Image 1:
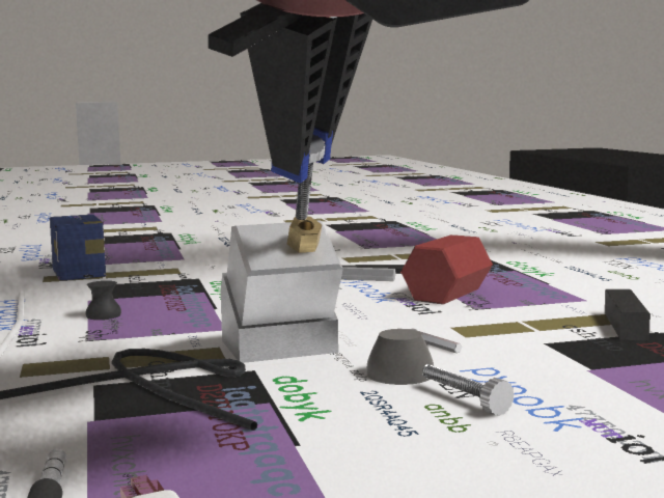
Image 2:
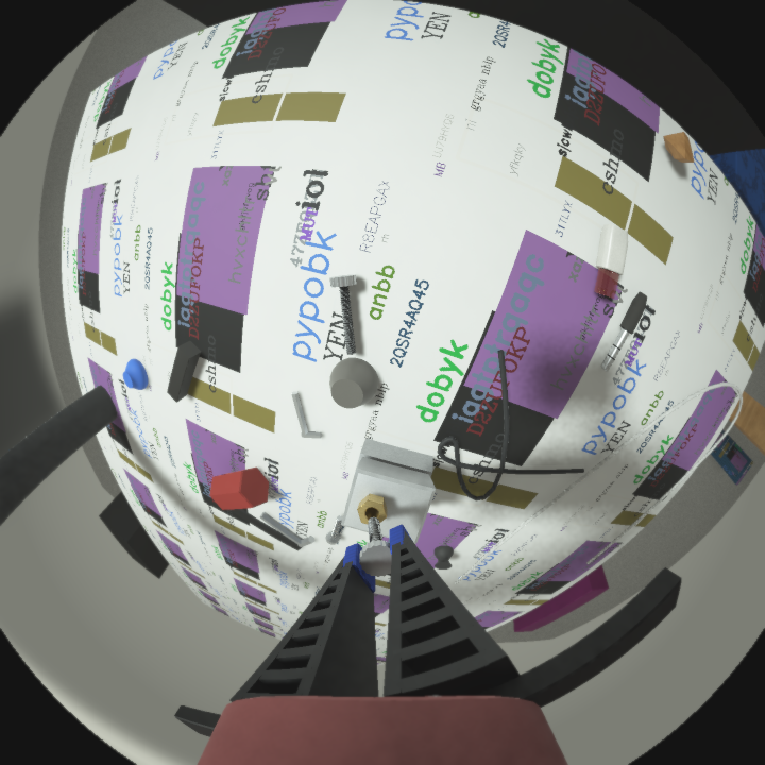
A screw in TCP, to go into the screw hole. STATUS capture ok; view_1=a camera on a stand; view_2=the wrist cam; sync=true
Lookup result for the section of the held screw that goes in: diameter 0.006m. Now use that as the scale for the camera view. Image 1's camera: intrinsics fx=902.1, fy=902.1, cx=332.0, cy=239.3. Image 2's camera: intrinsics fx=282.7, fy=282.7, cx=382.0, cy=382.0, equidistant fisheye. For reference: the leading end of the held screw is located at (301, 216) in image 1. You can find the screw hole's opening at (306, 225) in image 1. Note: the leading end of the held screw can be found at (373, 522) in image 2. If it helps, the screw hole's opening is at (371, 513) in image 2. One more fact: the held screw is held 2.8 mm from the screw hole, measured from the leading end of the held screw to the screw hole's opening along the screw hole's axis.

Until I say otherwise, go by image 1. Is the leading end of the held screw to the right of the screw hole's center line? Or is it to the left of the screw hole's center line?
left
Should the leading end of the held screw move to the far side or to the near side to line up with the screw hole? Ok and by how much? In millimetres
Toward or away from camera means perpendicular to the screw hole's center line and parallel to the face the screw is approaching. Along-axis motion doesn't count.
2.2 mm to the near side
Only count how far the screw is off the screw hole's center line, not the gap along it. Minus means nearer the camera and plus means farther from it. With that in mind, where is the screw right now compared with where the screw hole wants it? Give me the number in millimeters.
+2.2 mm
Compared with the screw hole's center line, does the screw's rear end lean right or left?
left
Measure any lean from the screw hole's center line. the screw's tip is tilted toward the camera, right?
no
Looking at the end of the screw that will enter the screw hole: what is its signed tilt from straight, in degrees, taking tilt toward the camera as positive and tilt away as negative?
-7.5°
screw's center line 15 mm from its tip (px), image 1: (303, 193)
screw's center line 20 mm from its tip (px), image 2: (375, 536)
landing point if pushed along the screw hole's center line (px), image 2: (374, 519)
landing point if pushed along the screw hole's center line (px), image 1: (300, 221)
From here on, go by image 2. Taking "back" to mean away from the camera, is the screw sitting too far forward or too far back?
too far back
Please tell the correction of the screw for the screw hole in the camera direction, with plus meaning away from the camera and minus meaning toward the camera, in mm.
-3.3 mm
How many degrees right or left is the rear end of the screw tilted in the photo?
5.3° right.
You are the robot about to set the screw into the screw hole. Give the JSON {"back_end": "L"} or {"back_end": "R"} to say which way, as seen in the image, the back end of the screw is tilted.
{"back_end": "R"}
